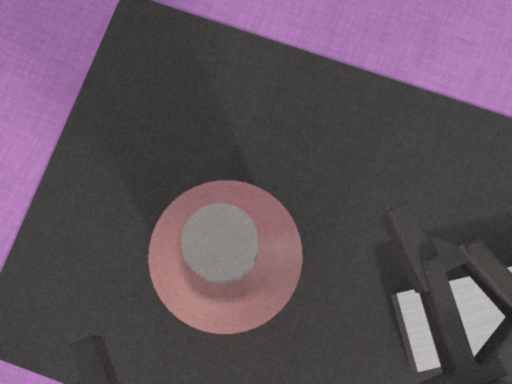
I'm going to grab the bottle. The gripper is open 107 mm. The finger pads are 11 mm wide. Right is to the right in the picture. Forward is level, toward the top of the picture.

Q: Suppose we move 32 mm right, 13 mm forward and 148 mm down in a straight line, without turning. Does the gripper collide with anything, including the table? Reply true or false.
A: true
